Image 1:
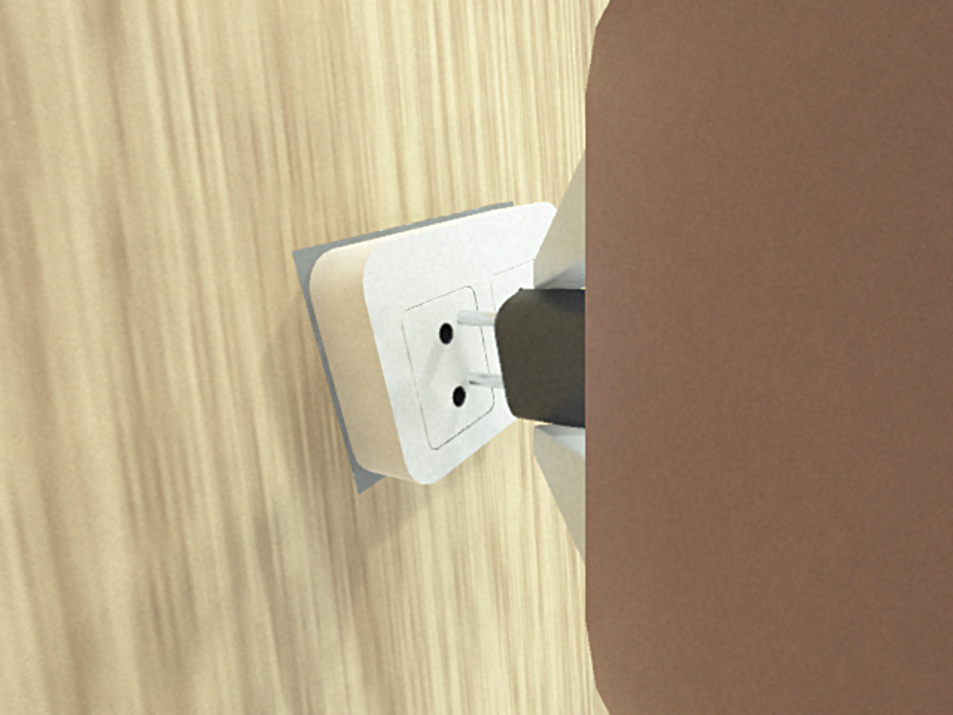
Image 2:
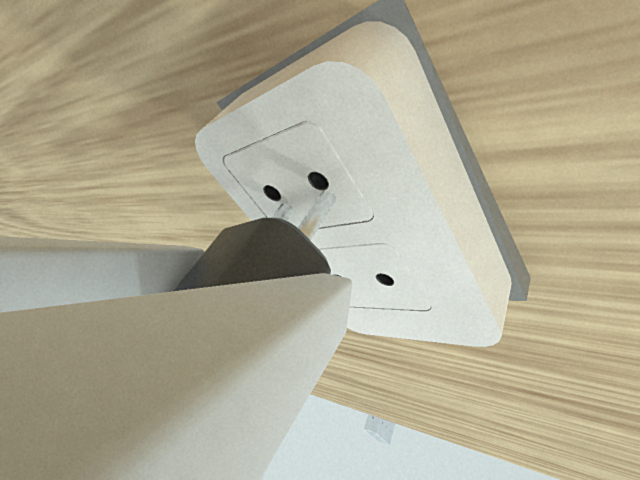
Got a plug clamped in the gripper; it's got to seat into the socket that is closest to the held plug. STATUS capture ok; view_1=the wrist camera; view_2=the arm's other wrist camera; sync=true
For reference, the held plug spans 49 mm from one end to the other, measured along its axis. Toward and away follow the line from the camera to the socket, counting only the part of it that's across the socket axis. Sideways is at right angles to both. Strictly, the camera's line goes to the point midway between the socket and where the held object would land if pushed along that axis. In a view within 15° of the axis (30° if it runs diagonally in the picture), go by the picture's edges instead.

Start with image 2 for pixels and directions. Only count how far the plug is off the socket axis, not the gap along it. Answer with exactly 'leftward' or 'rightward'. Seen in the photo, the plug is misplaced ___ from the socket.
rightward
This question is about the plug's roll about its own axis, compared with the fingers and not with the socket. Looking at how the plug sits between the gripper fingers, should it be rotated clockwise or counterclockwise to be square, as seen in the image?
Clockwise
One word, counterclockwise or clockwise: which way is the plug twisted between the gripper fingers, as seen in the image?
counterclockwise
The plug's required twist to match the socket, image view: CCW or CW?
CW
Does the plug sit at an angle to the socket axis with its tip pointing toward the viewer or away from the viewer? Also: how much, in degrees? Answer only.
toward, 5°
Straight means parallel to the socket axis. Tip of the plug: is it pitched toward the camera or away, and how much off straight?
Toward, 5°
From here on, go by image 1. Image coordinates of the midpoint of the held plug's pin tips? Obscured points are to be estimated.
[465, 348]
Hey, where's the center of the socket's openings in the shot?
[452, 365]
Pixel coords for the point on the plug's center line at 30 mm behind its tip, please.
[562, 357]
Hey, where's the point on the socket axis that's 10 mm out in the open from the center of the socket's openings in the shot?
[481, 367]
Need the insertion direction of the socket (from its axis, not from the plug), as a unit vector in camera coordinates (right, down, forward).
[-0.79, -0.03, 0.61]
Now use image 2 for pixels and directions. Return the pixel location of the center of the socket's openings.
[293, 187]
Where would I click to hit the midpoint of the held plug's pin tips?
[307, 202]
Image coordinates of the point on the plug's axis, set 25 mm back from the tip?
[258, 273]
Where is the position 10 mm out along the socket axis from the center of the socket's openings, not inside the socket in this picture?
[275, 211]
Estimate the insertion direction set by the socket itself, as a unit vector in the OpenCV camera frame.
[0.44, -0.71, 0.56]
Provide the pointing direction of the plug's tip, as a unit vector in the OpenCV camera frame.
[0.46, -0.75, 0.48]
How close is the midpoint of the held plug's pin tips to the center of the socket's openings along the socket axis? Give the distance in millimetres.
2.5 mm
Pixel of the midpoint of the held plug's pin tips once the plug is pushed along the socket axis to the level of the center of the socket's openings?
[311, 196]
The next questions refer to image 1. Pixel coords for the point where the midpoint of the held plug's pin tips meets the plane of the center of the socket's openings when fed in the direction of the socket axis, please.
[459, 348]
